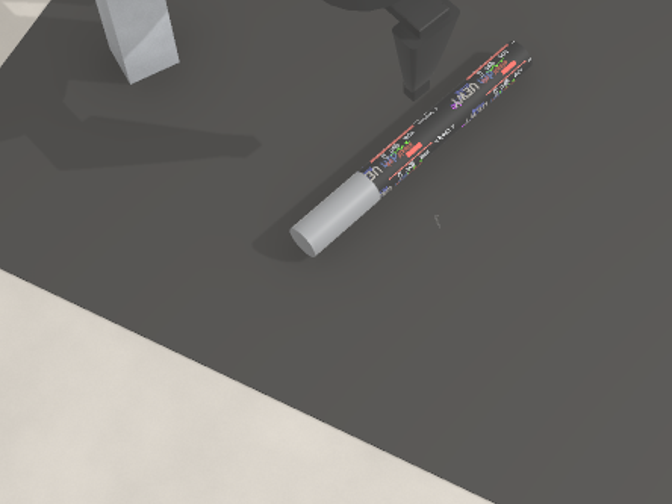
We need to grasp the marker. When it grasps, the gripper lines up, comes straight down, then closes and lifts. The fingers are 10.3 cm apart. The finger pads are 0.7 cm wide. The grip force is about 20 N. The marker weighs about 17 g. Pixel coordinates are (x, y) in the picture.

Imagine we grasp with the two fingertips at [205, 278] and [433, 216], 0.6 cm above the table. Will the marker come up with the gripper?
No.
